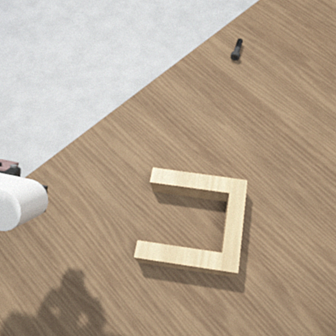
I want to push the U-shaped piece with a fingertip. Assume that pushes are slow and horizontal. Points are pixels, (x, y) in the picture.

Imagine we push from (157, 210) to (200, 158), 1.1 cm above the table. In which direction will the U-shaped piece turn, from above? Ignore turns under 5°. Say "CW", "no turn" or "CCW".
CW
